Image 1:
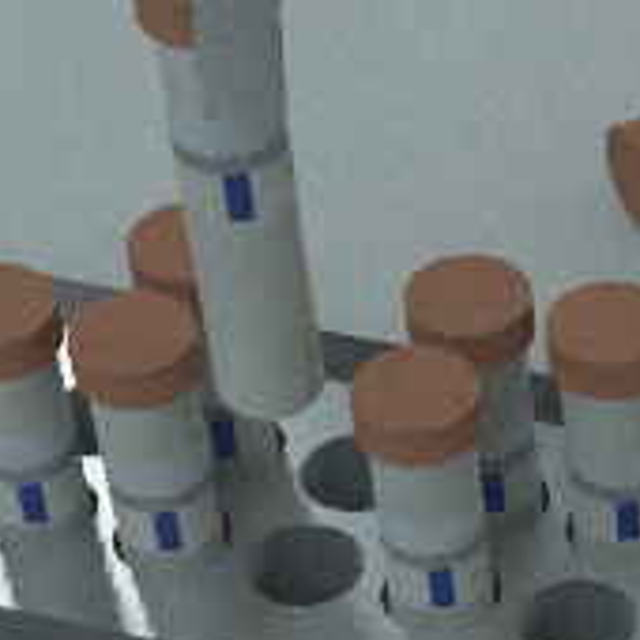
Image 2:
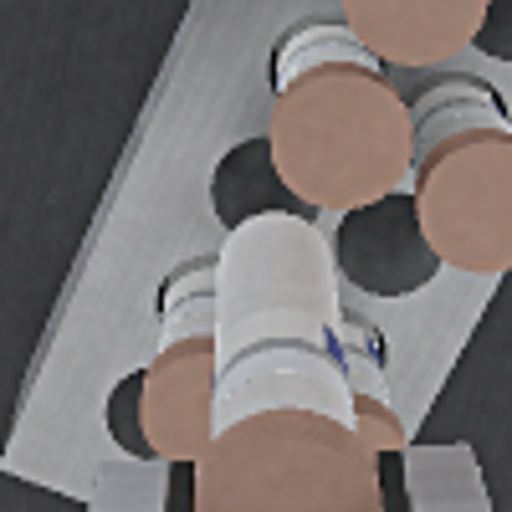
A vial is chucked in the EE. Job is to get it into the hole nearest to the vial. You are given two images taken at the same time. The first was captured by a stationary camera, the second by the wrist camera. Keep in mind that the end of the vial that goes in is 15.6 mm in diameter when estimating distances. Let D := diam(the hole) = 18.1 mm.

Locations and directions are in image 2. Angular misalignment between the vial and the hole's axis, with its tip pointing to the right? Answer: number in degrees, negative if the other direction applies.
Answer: 0
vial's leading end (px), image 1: (272, 388)
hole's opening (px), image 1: (305, 564)
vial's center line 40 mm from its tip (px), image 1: (233, 160)
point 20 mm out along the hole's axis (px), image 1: (289, 464)
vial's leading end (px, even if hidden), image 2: (275, 263)
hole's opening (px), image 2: (267, 190)
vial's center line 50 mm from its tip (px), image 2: (283, 427)
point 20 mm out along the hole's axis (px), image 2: (269, 233)
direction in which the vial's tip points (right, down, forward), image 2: [-0.04, -0.41, 0.91]
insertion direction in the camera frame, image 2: [-0.04, -0.41, 0.91]
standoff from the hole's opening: 34.0 mm
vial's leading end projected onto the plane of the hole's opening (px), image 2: (271, 186)
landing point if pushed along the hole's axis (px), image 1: (301, 562)
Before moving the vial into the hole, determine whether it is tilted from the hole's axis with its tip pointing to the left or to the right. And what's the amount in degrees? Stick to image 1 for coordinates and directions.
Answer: 0 deg
